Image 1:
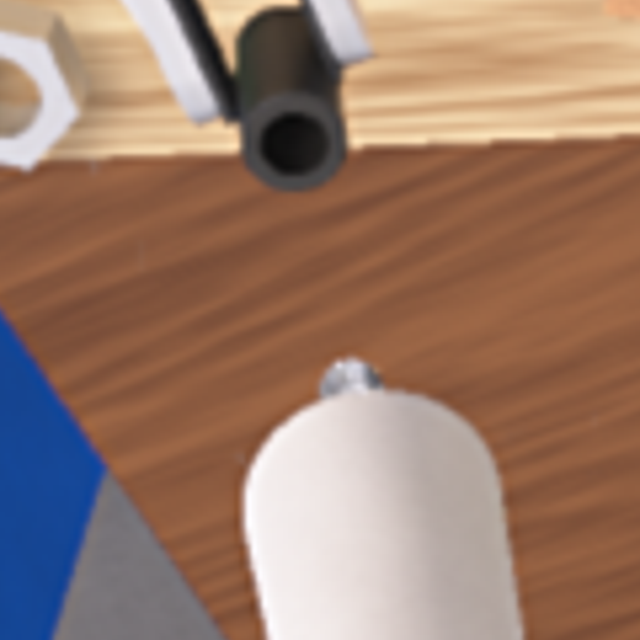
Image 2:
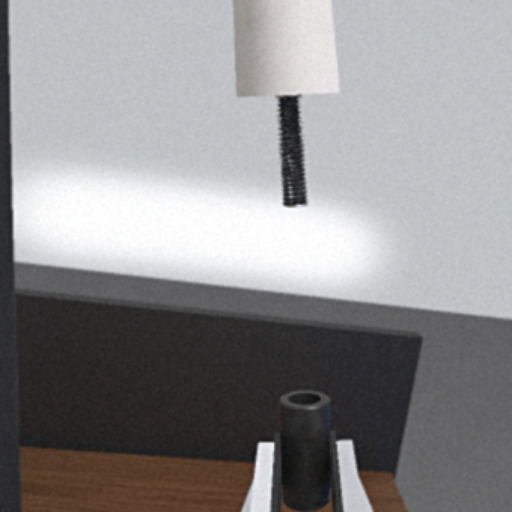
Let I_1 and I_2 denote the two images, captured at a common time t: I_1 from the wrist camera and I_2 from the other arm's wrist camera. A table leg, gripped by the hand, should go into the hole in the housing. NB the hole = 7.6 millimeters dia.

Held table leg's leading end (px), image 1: (351, 388)
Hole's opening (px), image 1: (294, 144)
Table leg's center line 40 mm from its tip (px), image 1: (392, 608)
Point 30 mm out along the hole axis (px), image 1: (308, 275)
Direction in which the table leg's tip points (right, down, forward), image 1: [-0.17, -0.44, 0.88]
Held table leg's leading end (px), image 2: (295, 205)
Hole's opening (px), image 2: (304, 398)
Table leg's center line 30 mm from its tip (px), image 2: (285, 57)
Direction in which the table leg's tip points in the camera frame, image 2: [0.05, 0.93, 0.35]
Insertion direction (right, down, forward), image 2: [0.00, 0.96, 0.29]
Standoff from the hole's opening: 43 mm
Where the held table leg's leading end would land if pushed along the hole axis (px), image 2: (299, 389)
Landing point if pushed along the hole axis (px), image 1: (326, 186)

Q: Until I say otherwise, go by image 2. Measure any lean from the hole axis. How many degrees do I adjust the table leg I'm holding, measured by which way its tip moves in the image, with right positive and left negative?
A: -3°

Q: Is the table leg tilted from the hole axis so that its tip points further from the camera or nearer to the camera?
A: Further

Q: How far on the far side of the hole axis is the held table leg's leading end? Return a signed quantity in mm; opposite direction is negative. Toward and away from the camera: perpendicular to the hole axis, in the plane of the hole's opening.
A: +6

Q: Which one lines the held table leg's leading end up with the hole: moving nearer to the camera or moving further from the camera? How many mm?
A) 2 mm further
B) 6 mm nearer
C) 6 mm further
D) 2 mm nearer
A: B
